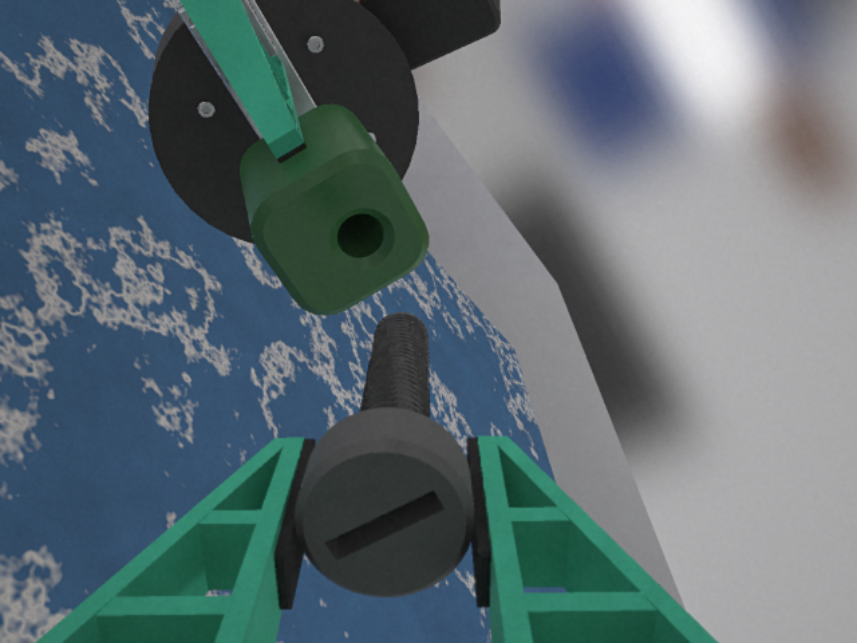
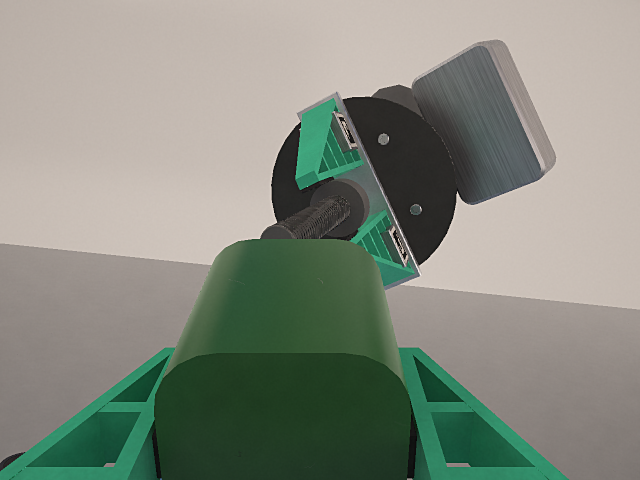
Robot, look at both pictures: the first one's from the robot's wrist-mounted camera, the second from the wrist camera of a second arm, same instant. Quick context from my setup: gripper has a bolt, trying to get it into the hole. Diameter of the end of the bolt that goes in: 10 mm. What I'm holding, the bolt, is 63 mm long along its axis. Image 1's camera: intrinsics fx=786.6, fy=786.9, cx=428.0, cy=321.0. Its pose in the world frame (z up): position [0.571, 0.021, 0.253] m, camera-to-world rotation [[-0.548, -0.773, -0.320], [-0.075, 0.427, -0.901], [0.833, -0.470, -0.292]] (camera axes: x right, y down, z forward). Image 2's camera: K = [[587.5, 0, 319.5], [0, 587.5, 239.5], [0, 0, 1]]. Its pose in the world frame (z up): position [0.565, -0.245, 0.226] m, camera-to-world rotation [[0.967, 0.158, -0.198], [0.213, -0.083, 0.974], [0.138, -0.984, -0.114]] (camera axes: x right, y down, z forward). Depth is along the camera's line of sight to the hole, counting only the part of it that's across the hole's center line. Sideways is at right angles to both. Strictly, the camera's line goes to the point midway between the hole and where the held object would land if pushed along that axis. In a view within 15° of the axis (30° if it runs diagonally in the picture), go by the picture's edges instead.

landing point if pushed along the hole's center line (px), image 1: (363,258)
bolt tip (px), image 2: (277,244)
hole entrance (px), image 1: (362,239)

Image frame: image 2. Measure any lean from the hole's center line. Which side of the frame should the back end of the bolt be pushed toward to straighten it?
Left

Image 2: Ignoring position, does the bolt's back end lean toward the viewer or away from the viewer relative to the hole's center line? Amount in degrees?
5 degrees away

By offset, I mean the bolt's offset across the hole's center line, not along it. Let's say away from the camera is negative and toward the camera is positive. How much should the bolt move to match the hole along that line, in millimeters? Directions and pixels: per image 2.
+3 mm

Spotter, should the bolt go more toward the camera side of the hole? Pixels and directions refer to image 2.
Yes
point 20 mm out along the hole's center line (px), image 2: (290,260)
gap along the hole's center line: 3.5 cm
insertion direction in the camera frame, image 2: [0.00, 0.36, -0.93]
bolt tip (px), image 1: (401,337)
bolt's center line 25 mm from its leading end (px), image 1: (396,389)
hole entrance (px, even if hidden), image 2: (285,300)
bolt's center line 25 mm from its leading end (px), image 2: (309,225)
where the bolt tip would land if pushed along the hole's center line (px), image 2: (264,309)
